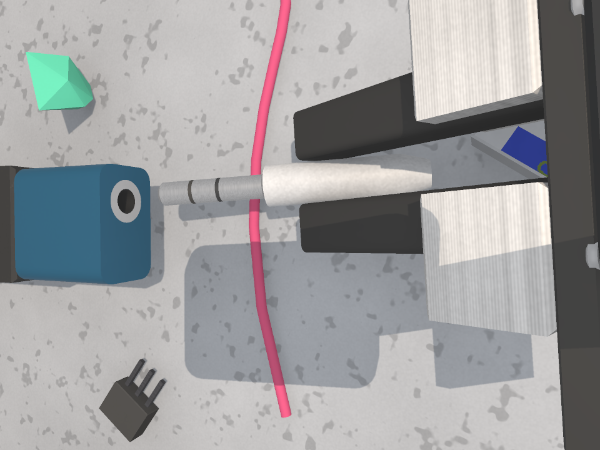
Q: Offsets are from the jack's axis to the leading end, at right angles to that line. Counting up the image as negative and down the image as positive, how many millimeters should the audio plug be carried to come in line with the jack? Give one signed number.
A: +2 mm
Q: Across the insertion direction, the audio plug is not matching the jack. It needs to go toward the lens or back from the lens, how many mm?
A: Toward the lens, 3 mm.
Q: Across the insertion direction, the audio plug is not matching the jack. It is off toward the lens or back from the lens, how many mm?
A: Back from the lens, 3 mm.
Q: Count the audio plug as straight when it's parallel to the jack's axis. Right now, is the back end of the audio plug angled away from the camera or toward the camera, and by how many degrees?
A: Away from the camera, 11.5 degrees
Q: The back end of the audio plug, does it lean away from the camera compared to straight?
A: Yes
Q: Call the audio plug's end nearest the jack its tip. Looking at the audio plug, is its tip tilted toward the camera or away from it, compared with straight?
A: toward
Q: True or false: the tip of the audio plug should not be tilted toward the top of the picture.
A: False
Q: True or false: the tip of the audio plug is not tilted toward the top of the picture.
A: True
